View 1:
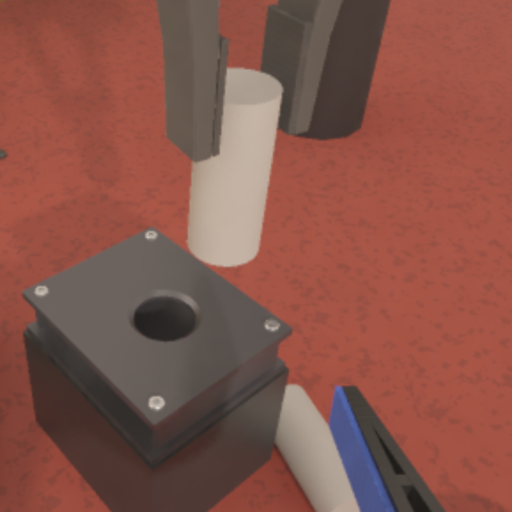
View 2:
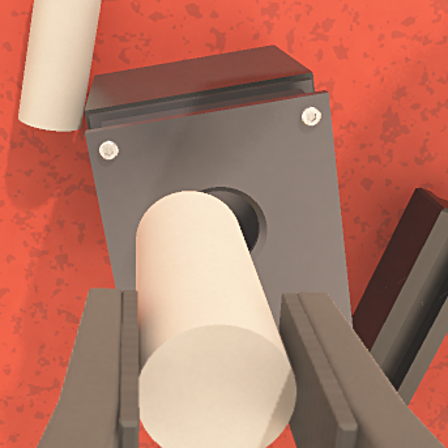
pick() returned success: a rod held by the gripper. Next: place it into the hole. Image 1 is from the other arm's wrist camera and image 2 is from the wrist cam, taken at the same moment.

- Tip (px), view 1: [222, 243]
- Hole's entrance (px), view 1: [164, 314]
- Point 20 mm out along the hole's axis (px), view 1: [166, 273]
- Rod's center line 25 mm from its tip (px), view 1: [229, 177]
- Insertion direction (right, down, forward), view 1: [-0.01, 0.79, 0.61]
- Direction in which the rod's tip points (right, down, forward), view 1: [-0.01, 0.79, 0.61]
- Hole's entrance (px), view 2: [218, 232]
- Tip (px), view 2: [188, 240]
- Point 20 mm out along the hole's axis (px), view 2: [228, 264]
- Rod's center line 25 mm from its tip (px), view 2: [198, 296]
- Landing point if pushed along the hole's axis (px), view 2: [177, 182]
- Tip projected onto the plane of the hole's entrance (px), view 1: [214, 328]
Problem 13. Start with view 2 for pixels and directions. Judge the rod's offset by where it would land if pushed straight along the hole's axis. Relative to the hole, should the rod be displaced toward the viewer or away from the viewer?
Away from the viewer
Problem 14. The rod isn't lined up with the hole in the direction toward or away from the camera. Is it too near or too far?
Too near
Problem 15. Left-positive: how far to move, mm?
-7.7 mm
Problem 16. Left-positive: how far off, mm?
7.7 mm
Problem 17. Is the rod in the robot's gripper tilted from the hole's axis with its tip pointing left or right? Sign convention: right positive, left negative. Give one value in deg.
0
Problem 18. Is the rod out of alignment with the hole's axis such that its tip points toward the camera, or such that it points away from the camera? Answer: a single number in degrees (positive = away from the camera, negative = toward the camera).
0
